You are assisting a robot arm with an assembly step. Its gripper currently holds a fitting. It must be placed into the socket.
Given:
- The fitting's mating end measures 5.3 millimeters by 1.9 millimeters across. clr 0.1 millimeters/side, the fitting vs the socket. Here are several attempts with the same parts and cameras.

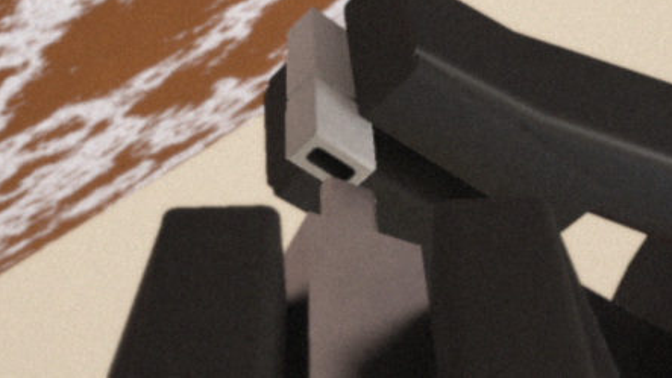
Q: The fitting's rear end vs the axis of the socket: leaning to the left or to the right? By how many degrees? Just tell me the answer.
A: 0.0 degrees
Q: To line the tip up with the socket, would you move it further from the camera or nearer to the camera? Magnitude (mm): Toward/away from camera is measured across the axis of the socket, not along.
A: further, 1.6 mm
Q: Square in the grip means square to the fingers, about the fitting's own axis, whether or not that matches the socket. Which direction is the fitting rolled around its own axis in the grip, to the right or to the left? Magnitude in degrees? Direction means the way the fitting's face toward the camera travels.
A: right, 26.1 degrees
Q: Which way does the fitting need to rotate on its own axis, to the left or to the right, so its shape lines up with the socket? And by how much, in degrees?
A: right, 16.5 degrees
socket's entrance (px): (331, 164)
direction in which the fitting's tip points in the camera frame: [-0.05, -0.51, 0.86]
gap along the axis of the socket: 5.5 mm

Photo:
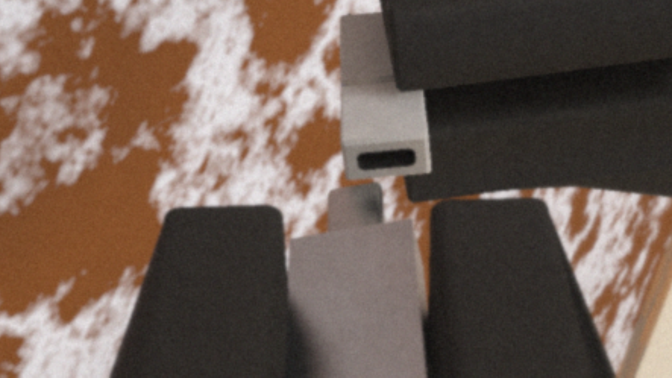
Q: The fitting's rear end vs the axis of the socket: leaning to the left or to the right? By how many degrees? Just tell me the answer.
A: 0.0 degrees
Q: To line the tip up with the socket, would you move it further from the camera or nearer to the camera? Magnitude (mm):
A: nearer, 3.8 mm
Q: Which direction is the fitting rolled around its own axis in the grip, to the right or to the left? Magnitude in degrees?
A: left, 10.4 degrees
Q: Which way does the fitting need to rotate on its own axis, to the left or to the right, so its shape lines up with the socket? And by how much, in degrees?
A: right, 5.6 degrees
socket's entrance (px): (386, 159)
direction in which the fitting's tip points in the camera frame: [-0.02, -0.49, 0.87]
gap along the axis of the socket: 0.1 mm

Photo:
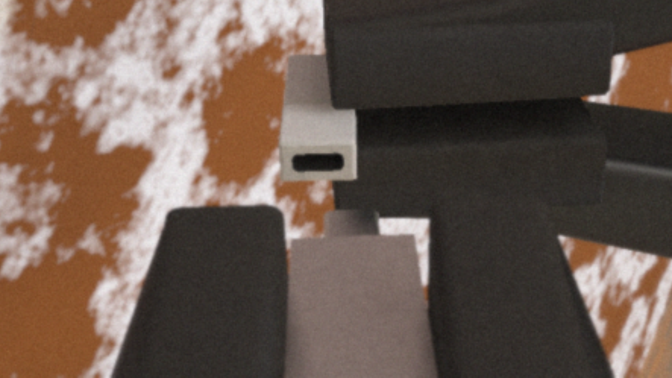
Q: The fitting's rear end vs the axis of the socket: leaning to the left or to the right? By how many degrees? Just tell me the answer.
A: right, 1.1 degrees
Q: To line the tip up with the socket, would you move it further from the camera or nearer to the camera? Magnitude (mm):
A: further, 0.3 mm
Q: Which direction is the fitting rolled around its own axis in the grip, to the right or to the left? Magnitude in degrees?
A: 0.0 degrees
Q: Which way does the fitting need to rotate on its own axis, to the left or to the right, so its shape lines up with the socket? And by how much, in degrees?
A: 0.0 degrees
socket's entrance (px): (317, 162)
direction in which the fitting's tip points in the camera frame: [-0.04, -0.30, 0.95]
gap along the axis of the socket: 11.1 mm

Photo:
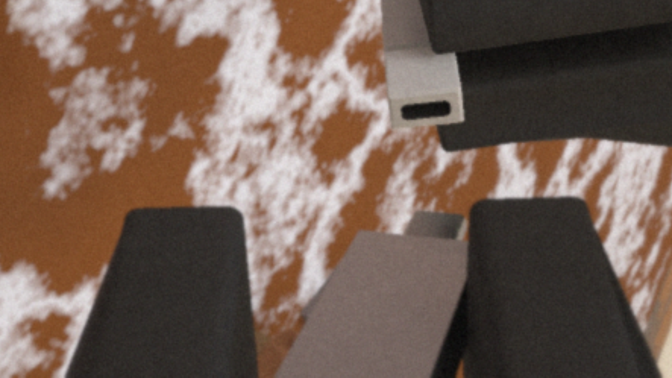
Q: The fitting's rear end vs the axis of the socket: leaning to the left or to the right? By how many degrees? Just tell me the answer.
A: left, 16.6 degrees
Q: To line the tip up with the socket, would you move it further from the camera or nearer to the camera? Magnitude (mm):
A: further, 0.1 mm
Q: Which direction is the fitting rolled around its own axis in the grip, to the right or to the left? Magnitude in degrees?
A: left, 2.6 degrees
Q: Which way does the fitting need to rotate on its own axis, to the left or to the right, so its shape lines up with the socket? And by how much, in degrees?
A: left, 1.2 degrees
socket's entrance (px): (426, 110)
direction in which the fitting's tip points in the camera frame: [0.29, -0.28, 0.91]
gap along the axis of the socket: 17.9 mm

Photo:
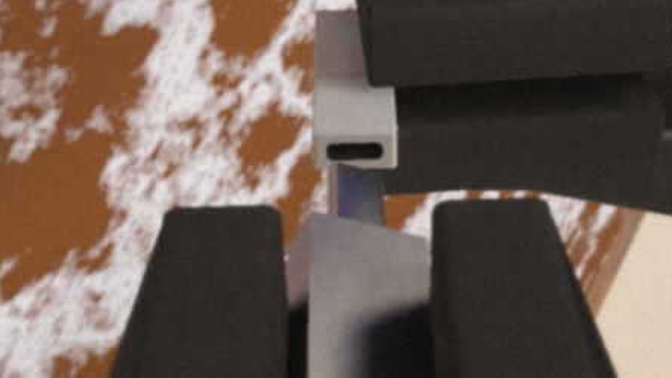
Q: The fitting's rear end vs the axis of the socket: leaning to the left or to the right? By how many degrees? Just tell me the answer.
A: right, 0.1 degrees
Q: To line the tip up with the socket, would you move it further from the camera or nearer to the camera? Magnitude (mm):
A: 0.0 mm
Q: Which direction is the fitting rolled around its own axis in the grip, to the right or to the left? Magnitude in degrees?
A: right, 22.8 degrees
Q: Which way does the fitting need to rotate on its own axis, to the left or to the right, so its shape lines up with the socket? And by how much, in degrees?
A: left, 22.8 degrees
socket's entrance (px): (354, 151)
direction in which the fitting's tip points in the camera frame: [-0.03, -0.64, 0.77]
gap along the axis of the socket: 3.2 mm

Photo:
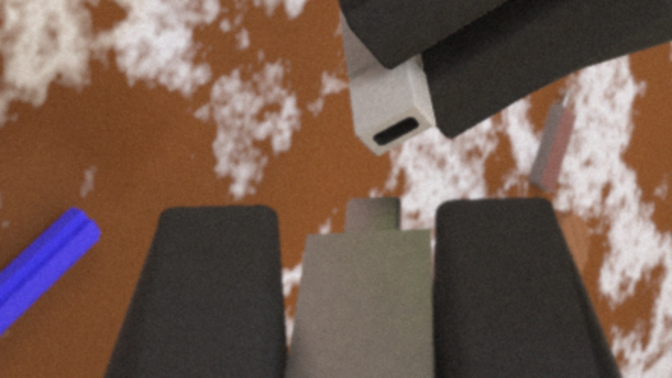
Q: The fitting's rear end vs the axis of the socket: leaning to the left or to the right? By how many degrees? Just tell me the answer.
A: left, 6.6 degrees
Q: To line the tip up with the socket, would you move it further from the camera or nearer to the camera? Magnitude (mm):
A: further, 7.6 mm
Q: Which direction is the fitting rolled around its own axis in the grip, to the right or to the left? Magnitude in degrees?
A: left, 4.4 degrees
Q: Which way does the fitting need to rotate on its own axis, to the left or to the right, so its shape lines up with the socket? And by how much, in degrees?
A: left, 27.7 degrees
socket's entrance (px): (395, 131)
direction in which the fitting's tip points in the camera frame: [0.05, -0.39, 0.92]
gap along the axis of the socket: 17.0 mm
